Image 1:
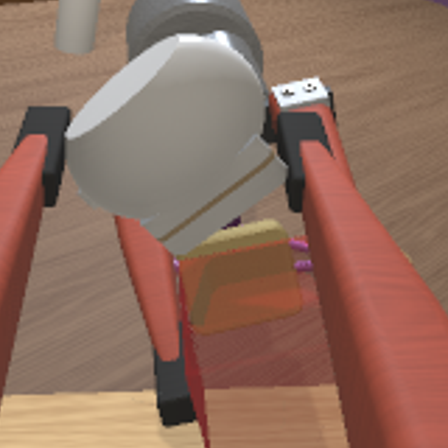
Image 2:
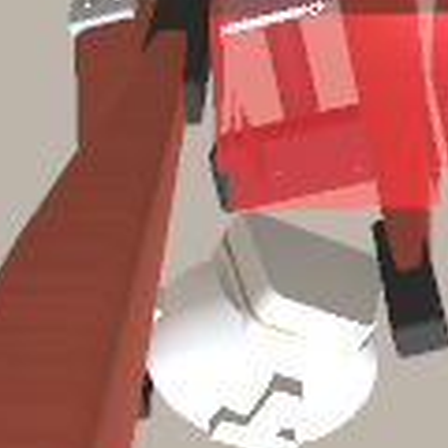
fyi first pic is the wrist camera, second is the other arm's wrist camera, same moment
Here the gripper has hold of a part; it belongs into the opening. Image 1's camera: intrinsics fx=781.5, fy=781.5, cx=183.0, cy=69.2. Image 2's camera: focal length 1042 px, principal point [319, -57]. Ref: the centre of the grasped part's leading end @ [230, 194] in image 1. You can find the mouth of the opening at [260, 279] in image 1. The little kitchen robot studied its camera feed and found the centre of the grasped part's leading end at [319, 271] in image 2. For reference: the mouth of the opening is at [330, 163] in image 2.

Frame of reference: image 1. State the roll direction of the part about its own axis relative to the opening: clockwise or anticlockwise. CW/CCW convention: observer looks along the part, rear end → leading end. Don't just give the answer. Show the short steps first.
Across its leading end, its midline runs from [180, 231] to [283, 154]
Matched to the opening, that would run from [180, 233] to [283, 153]
So it's rolled about 3° clockwise
So: clockwise
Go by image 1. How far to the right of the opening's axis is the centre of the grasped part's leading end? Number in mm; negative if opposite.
-2.4
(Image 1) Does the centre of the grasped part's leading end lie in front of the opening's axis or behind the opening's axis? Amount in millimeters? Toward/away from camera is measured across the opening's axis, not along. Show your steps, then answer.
Leading end at [230, 194], opening at [260, 279]
Gap along the axis ≈ 16.1 mm
Pushed straight in, it lands at [243, 252]
Its miss has a component of 29.1 px away from the viewer
Scale that way ≈ 2.99 px/mm
Offset = 29.1 / 2.99 = 9.7 mm
So: behind, 9.7 mm
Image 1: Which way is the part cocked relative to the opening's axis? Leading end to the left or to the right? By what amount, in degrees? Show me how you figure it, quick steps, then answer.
Leading end at [230, 194]
30 mm back along its center line: [135, 101]
If it were straight, that would be at [204, 71]
The difference has a component of 74.0 px to the left
At about 4.94 px/mm, that's 74.0 / 4.94 = 15.0 mm
Its rear end leans asin(15.0 / 30) = 30° that way, so its leading end points to the right
So: right, 30°
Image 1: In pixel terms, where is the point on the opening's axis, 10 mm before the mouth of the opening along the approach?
[252, 241]
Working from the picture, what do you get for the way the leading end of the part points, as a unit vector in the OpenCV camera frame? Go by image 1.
[0.67, 0.68, 0.31]
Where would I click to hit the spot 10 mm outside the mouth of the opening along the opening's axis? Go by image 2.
[330, 206]
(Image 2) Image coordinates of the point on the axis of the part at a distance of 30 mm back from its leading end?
[240, 378]
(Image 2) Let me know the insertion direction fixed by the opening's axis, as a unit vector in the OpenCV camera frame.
[0.00, -0.88, -0.47]
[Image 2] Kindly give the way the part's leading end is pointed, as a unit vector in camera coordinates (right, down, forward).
[0.50, -0.79, -0.36]
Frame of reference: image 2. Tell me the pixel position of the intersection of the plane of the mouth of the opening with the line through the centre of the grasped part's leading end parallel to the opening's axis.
[319, 201]
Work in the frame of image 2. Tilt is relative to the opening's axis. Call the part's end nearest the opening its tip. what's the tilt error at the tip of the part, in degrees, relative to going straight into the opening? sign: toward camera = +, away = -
-4°
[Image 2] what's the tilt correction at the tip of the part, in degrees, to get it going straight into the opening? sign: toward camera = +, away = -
+4°
